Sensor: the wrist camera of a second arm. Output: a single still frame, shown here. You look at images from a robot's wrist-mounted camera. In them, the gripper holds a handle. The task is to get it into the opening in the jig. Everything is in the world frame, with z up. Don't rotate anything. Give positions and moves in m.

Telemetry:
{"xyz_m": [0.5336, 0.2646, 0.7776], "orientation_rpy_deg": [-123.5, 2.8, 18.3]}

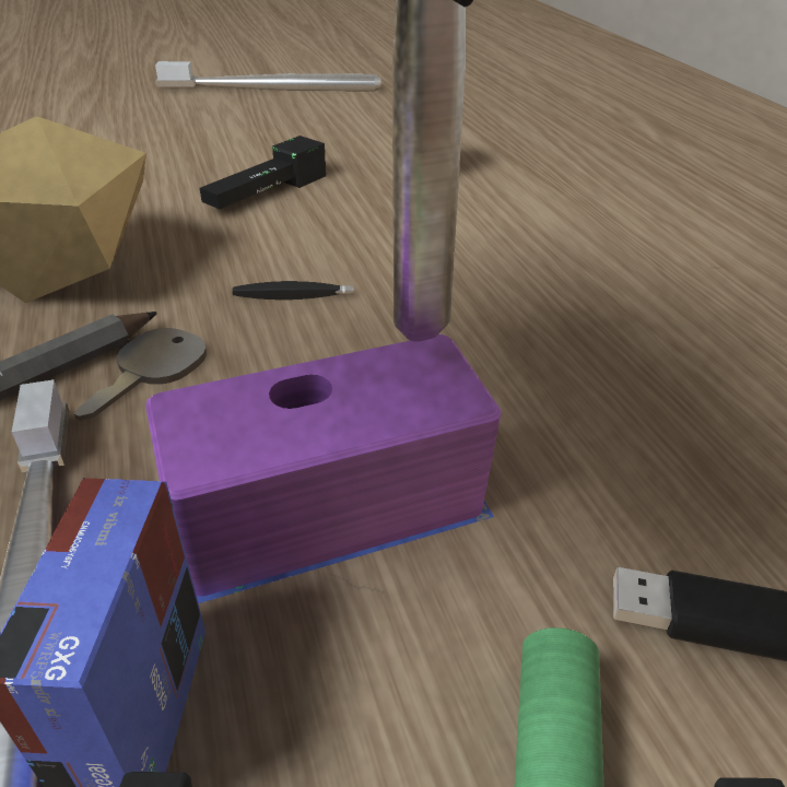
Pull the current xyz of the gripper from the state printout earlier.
[0.5336, 0.2646, 0.7776]
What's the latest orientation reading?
[-123.5, 2.8, 18.3]
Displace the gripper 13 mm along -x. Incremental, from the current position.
[-0.0130, 0.0000, 0.0000]
